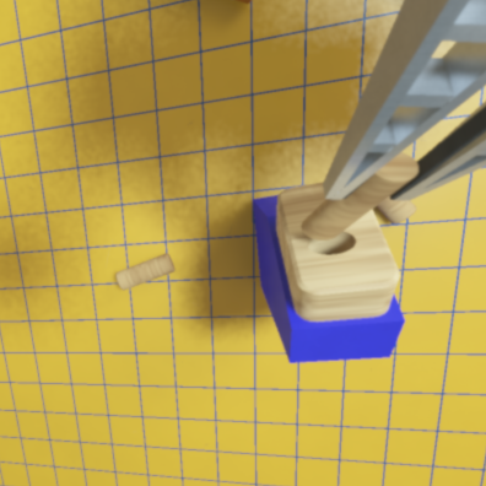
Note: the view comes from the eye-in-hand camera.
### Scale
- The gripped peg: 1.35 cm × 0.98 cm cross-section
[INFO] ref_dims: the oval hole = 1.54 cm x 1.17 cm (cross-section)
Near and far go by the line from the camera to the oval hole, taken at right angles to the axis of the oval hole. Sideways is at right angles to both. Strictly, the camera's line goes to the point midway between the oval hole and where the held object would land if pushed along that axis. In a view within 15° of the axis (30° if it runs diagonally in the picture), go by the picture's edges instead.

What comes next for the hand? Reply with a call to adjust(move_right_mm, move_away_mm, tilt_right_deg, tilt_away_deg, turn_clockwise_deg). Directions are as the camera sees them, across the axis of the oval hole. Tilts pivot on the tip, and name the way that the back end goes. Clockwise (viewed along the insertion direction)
adjust(4.4, -1.4, -26, 12, 3)
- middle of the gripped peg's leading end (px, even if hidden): (319, 229)
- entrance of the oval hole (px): (331, 242)
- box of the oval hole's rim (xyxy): [307, 230, 356, 255]
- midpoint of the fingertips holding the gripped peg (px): (365, 192)
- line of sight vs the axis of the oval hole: 43.1°
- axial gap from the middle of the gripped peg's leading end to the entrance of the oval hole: 5 mm
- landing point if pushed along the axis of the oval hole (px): (317, 239)
